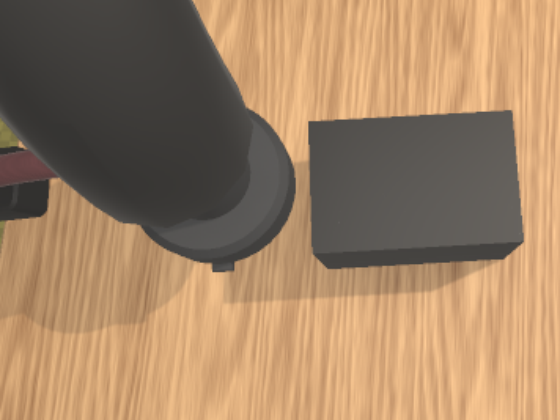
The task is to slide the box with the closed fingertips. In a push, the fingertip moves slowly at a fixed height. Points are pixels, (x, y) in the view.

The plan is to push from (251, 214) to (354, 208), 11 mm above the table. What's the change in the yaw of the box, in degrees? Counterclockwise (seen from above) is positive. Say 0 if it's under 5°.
0
